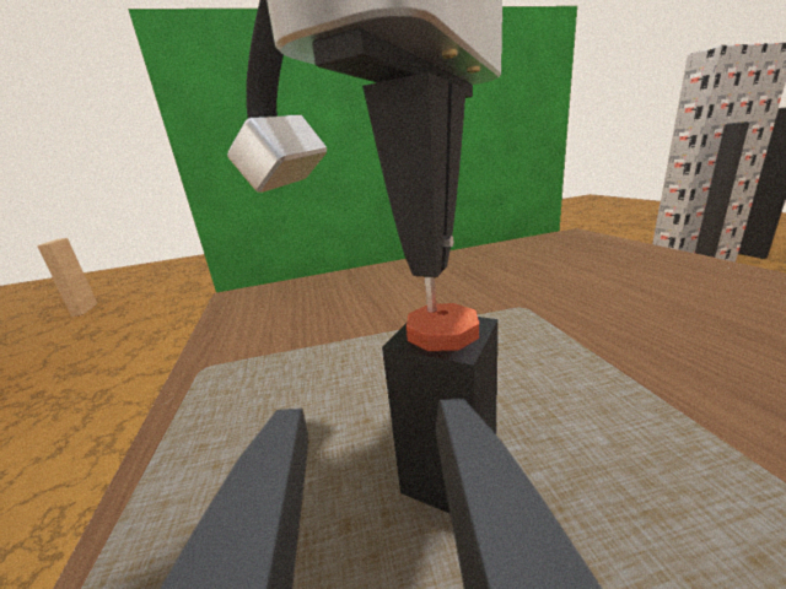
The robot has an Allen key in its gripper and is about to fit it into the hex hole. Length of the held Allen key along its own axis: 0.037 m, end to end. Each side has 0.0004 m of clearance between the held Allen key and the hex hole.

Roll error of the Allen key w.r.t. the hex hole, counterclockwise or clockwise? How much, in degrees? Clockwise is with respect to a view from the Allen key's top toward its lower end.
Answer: Hard to tell from this view: somewhere between 44.0 degrees clockwise and 11.0 degrees counterclockwise. I'd look again from closer, or from another side.

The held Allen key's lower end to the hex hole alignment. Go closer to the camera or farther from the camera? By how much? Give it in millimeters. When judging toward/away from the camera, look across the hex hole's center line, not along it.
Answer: 2.1 mm closer

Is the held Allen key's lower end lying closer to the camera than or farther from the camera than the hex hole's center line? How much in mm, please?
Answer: 2.1 mm farther

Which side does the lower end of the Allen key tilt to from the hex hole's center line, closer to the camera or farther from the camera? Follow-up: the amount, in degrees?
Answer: 2.3 degrees closer
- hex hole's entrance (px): [442, 312]
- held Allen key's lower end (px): [432, 310]
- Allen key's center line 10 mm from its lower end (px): [430, 291]
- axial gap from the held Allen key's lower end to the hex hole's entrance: 0.2 mm
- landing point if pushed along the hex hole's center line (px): [432, 311]
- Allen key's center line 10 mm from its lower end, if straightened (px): [431, 292]
